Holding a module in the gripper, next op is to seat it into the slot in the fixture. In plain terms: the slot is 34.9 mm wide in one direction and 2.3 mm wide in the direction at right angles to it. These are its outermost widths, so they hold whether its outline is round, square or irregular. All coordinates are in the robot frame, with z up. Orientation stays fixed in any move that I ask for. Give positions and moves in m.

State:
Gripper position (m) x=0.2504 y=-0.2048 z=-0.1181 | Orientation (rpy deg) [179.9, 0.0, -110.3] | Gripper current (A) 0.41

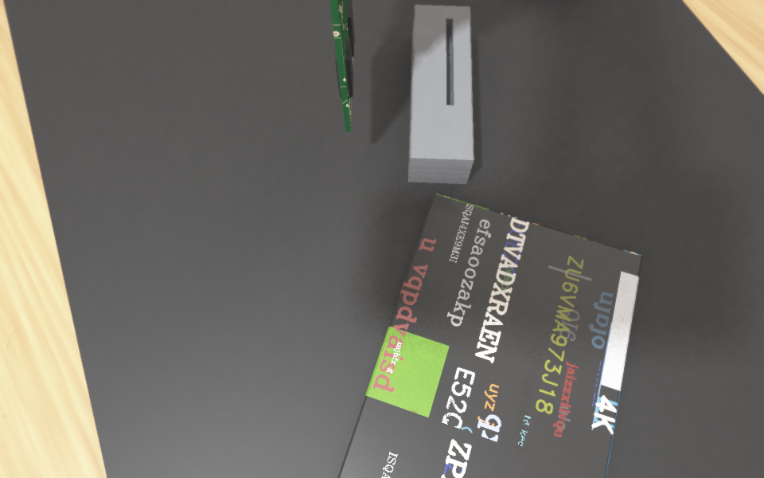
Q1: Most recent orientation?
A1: [179.9, 0.0, -110.3]

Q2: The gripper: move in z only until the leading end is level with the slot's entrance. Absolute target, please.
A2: x=0.2504 y=-0.2048 z=-0.1244

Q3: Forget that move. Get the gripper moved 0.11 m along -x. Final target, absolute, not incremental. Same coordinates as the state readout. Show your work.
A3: Now at x=0.2504 y=-0.2048 z=-0.1181
Move by x=-0.1100 y=0.0000 z=0.0000
x: 0.2504 - 0.1100 = 0.1404
y: -0.2048 + 0.0000 = -0.2048
z: -0.1181 + 0.0000 = -0.1181
Answer: x=0.1404 y=-0.2048 z=-0.1181
